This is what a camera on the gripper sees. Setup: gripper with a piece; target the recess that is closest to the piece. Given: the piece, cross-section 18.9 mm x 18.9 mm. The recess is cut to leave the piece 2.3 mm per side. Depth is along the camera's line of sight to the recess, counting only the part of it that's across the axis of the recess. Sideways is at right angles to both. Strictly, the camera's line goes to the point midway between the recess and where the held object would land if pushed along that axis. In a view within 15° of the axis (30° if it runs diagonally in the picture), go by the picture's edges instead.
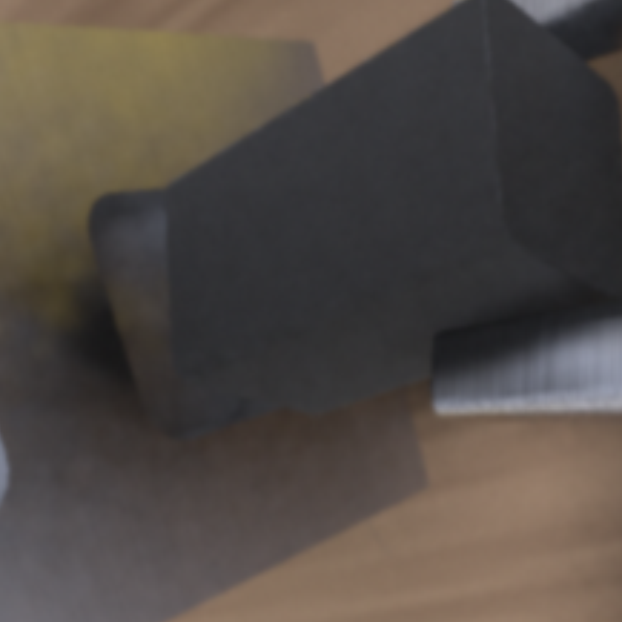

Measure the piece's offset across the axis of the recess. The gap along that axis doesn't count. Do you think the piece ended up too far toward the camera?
Yes
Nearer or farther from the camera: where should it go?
farther
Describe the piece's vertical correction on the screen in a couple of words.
Move it up
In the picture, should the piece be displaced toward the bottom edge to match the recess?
No
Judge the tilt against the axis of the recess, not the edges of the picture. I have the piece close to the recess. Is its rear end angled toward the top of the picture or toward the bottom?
Top
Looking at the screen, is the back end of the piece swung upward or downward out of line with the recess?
upward
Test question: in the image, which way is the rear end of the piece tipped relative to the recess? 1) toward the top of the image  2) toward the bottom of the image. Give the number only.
1
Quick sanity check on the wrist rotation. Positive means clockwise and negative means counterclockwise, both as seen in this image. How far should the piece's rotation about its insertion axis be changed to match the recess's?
-24°
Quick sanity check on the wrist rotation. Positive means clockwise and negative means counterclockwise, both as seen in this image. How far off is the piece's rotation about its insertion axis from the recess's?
24°
